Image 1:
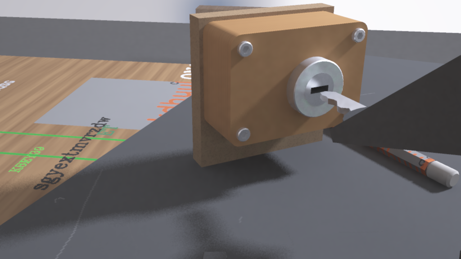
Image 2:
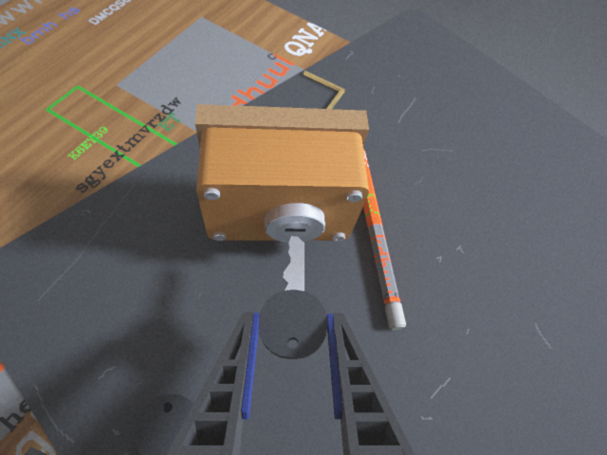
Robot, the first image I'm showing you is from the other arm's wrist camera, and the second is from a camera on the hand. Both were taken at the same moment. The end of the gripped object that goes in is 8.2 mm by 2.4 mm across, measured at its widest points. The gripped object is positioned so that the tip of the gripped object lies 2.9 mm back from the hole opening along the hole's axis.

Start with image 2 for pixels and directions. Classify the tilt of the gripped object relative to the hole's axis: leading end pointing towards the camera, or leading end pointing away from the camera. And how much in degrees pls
Away, 2°
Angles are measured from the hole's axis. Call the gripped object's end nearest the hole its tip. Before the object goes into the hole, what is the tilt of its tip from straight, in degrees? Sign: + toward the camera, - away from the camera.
-2°
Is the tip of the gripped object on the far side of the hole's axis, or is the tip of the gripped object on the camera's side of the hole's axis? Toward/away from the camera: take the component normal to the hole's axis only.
Far side
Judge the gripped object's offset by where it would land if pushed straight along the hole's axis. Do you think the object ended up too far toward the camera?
No
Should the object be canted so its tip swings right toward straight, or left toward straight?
Left
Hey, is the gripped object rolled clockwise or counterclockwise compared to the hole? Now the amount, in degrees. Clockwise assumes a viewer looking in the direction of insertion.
Counterclockwise, 4°
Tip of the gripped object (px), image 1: x=322, y=94
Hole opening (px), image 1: x=319, y=89
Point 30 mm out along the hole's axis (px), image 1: x=368, y=114
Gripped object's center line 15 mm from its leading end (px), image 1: x=344, y=105
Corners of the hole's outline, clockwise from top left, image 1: x=311, y=87, x=328, y=84, x=327, y=91, x=310, y=94
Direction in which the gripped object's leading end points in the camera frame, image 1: [-0.40, -0.34, 0.85]
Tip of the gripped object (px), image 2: x=294, y=237
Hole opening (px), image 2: x=295, y=230
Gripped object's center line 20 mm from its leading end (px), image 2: x=293, y=282
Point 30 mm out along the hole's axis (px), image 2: x=297, y=300
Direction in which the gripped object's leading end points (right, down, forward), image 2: [0.00, -0.87, 0.50]
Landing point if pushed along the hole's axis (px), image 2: x=293, y=231
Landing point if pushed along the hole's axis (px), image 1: x=318, y=92
